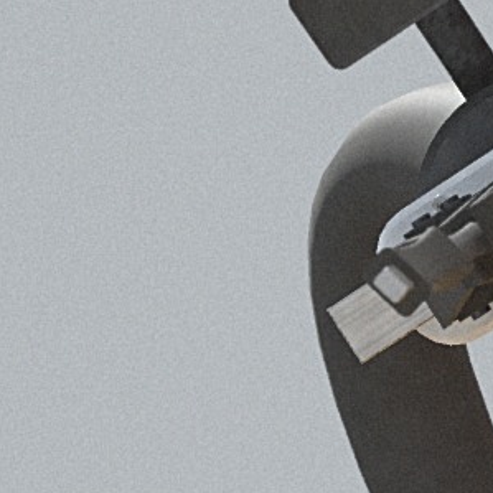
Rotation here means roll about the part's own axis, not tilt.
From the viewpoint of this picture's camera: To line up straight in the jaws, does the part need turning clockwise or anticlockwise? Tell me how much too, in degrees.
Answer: Clockwise, 14 degrees
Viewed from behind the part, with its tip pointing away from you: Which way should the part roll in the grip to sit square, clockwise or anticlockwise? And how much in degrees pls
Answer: Anticlockwise, 14 degrees
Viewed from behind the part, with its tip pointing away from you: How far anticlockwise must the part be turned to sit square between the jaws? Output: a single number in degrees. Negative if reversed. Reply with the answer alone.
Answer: +14
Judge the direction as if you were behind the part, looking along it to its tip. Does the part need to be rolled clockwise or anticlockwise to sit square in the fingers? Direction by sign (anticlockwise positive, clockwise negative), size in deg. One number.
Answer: +14
